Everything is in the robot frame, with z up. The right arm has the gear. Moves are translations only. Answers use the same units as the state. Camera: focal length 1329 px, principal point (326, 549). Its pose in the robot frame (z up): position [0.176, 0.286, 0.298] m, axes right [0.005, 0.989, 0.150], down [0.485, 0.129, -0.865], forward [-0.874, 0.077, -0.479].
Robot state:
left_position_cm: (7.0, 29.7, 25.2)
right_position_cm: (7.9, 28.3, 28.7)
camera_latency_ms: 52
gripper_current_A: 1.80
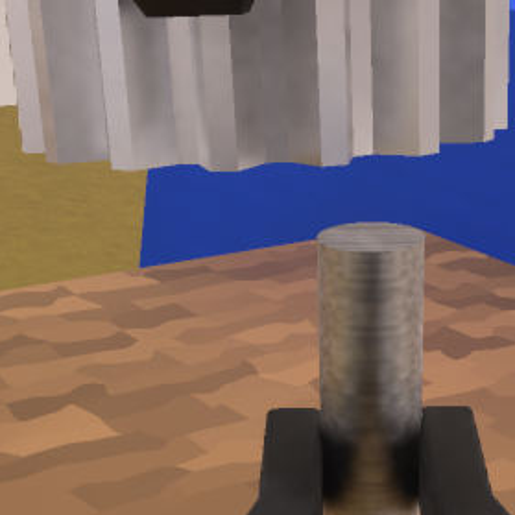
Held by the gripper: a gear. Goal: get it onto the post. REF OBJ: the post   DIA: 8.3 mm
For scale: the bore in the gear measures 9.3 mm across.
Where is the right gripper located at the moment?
(7.9, 28.3, 28.7)
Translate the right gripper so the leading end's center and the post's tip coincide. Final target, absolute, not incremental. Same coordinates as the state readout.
(7.5, 29.2, 28.0)
